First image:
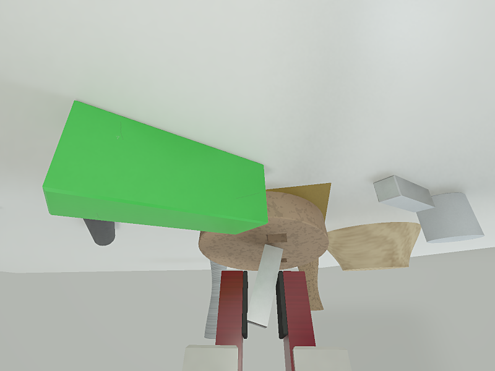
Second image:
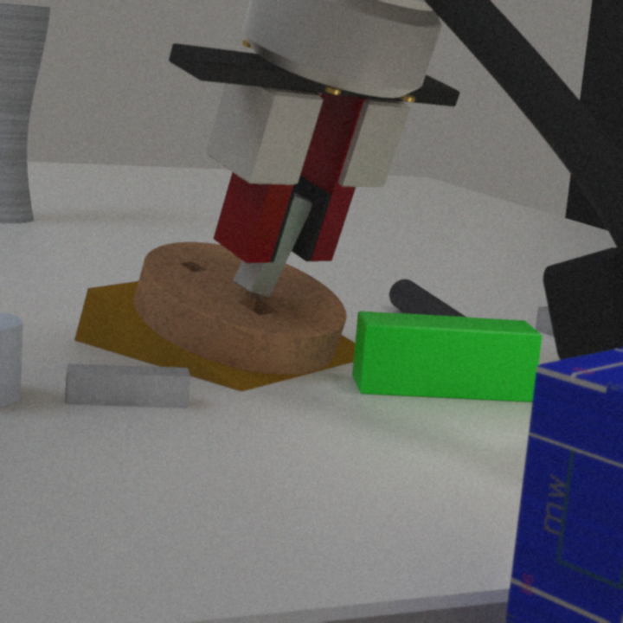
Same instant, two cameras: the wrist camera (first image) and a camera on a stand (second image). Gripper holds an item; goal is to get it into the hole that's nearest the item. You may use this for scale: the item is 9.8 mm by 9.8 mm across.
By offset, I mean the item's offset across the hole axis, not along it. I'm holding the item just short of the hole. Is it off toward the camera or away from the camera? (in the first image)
It's off away from the camera.
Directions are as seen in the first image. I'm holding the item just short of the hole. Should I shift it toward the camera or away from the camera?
I should shift it toward the camera.
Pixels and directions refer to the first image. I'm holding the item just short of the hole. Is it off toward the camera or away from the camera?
It's off away from the camera.
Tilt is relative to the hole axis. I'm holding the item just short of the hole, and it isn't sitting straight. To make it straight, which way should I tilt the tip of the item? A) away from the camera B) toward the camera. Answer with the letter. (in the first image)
A
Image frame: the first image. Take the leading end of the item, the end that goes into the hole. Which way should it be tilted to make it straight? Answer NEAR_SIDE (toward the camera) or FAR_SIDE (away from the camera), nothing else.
FAR_SIDE
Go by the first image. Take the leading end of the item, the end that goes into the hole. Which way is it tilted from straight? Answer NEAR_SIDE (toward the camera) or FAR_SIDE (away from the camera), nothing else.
NEAR_SIDE
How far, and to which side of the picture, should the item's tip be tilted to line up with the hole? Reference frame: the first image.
16.2° to the left
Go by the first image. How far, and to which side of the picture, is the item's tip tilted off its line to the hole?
16.2° to the right
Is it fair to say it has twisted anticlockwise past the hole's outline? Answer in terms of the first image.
No
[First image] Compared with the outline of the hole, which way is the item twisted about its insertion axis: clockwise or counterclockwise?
It's twisted clockwise.
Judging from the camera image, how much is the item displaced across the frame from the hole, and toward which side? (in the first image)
2 mm toward the left
